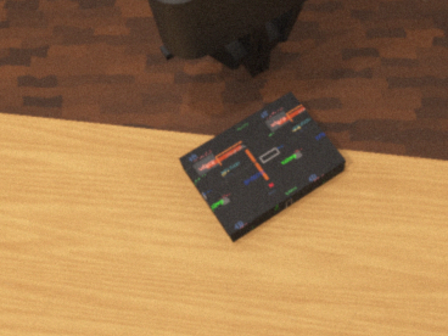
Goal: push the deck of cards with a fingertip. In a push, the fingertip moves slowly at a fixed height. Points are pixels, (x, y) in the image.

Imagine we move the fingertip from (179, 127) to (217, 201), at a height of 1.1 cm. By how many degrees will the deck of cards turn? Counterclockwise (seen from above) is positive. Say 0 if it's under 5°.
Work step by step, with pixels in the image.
In the image, it goes mostly down.
The center of mass is at (262, 164).
The push's line passes left of the center of mass.
Pushing down, left of the center of mass, turns it counterclockwise.
Answer: 38
